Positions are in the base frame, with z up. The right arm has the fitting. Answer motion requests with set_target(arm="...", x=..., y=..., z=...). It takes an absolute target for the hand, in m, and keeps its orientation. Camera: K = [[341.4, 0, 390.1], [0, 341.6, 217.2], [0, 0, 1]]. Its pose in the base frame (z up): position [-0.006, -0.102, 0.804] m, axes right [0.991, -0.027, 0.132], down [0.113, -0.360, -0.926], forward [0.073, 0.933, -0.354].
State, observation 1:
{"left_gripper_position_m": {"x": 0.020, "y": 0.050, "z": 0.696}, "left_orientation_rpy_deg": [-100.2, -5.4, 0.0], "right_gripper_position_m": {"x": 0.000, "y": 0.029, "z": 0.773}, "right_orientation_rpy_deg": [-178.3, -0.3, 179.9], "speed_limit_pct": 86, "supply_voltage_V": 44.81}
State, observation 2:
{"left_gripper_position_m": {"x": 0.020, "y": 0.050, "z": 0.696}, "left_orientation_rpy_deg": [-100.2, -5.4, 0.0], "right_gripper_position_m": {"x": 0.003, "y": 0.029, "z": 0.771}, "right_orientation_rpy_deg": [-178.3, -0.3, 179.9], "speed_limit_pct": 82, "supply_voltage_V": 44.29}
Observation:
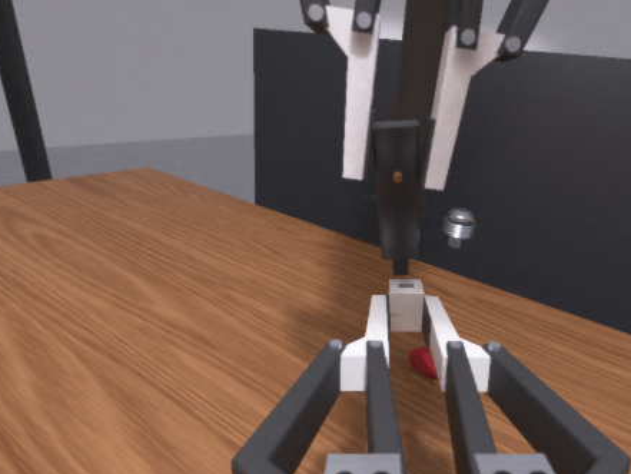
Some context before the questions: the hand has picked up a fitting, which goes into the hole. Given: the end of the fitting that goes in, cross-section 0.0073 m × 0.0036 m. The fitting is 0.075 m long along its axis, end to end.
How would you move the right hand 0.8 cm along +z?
set_target(arm="right", x=0.003, y=0.029, z=0.779)
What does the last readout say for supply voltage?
44.29 V
